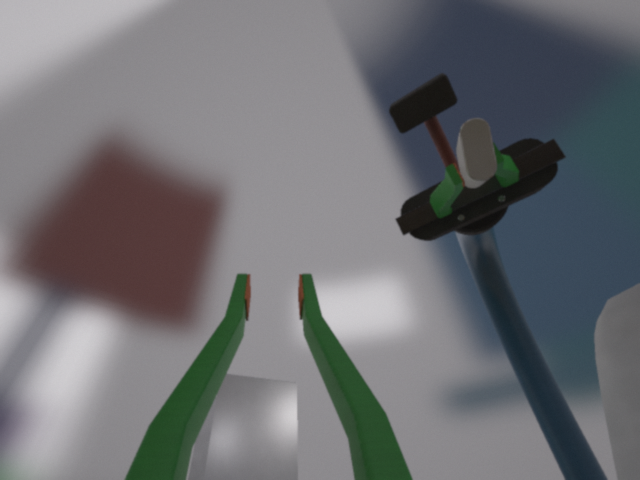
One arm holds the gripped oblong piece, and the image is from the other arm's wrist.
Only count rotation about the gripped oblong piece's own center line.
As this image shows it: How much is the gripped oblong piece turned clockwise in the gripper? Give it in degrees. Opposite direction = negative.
16
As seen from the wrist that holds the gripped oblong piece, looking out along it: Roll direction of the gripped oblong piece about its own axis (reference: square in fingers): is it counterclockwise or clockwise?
counterclockwise
